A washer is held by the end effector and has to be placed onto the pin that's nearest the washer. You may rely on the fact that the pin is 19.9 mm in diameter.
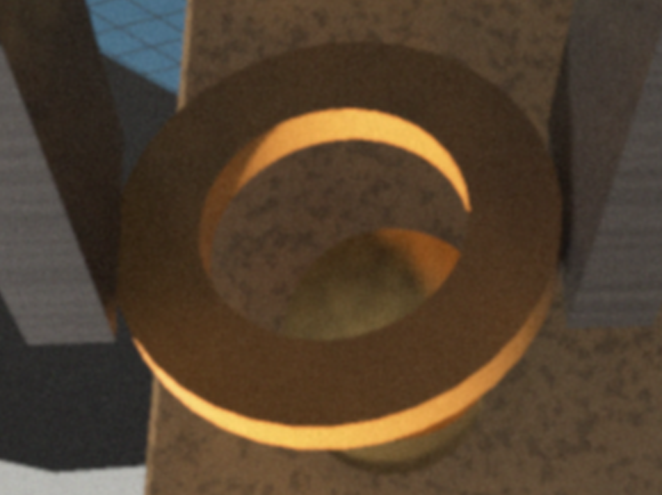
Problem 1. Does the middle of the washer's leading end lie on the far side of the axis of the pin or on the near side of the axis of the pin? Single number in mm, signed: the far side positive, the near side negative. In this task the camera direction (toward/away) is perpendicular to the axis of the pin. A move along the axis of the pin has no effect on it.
5

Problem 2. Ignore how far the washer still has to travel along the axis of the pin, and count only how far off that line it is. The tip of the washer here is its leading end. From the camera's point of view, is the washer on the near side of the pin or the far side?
The far side.
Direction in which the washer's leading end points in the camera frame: [0.13, 0.53, 0.84]
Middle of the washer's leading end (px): [340, 246]
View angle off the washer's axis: 33°
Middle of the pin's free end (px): [392, 332]
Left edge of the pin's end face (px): [284, 332]

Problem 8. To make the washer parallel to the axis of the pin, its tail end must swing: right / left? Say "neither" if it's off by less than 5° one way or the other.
Right

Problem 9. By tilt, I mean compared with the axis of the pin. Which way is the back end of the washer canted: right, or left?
It's canted left.

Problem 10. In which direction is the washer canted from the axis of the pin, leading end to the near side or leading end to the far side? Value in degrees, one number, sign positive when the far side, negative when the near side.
-14

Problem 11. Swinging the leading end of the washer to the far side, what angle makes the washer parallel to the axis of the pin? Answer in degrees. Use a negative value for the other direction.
14

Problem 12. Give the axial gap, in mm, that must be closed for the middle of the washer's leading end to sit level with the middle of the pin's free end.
Hard to tell from nearly end-on: roughly 3 to 18 mm. A look from the side would help.
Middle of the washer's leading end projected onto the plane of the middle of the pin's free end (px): [342, 284]
